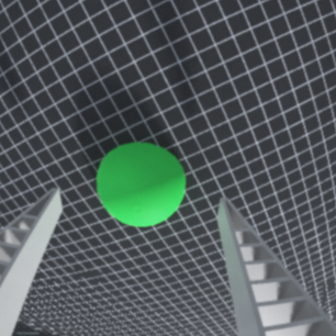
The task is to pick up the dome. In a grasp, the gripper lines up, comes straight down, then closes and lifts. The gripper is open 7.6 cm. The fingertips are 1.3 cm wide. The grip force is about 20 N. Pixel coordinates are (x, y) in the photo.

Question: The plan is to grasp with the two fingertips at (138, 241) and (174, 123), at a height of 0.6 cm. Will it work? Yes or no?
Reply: Yes
